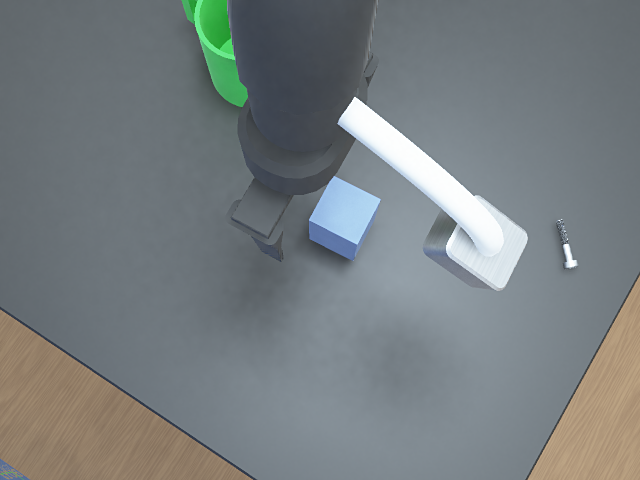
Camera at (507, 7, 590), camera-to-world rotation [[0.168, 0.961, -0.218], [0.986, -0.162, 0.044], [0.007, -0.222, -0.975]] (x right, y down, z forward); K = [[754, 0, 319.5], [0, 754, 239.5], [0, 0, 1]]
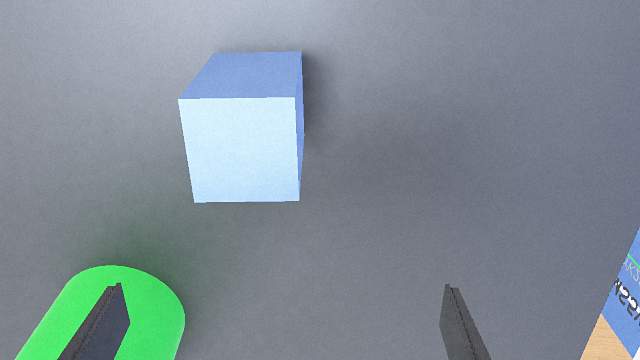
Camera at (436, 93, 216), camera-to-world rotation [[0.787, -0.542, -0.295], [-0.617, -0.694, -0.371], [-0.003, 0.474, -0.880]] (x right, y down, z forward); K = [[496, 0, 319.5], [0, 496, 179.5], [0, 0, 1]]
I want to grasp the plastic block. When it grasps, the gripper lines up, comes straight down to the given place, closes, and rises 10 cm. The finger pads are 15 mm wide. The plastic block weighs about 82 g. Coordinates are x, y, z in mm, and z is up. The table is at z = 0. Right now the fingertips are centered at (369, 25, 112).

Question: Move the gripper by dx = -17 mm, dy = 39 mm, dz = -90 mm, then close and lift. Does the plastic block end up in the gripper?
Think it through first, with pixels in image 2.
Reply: Open fingertips: (103, 116) and (311, 117)
Their height above the table: 22 mm
Way in: clear.
The fingers overlap it by 39 mm from their tips.
Width at the pads: 37 mm
Once gripped, the pads press on it head-on.
Weight: about 82 g
Center of mass: (252, 120), 2 mm horizontally from the middle of where it's gripped
The pads can hold that.
Answer: Yes.

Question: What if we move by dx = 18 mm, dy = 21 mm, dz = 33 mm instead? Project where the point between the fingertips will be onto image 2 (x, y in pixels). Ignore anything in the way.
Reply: (272, 315)

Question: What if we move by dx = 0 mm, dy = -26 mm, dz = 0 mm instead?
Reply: (340, 356)
